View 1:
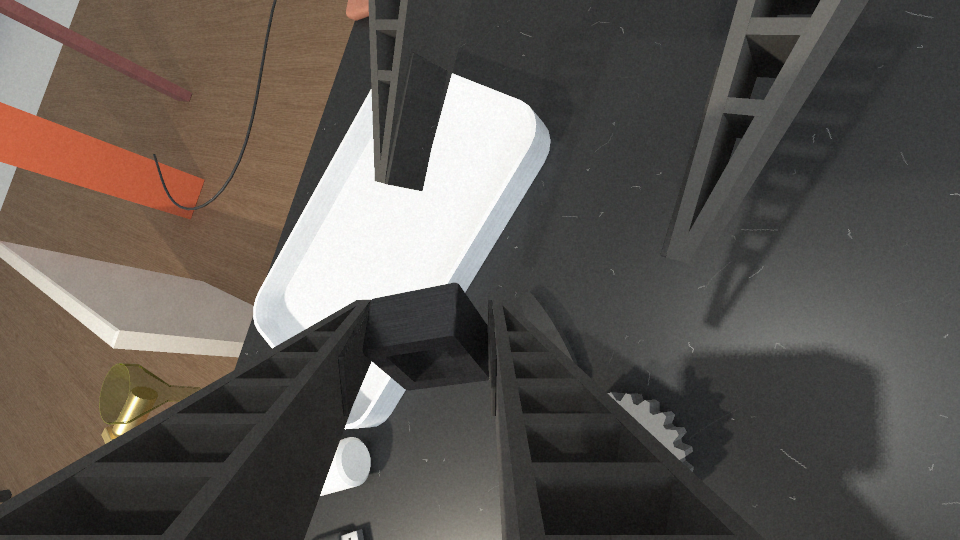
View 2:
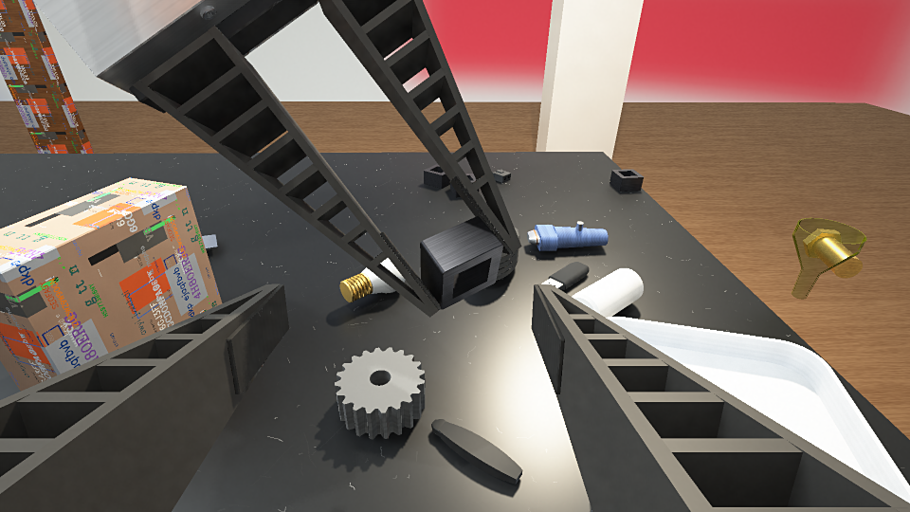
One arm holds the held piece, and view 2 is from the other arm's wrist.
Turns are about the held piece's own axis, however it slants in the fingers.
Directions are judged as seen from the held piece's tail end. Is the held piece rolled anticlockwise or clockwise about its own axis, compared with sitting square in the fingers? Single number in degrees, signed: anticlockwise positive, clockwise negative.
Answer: 21
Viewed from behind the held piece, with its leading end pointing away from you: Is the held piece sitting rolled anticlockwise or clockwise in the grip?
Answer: Anticlockwise
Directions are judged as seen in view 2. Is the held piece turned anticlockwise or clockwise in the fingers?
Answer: Clockwise
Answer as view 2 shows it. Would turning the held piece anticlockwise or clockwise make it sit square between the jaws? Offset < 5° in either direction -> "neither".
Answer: Anticlockwise
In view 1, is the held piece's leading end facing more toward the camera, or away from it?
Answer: Away
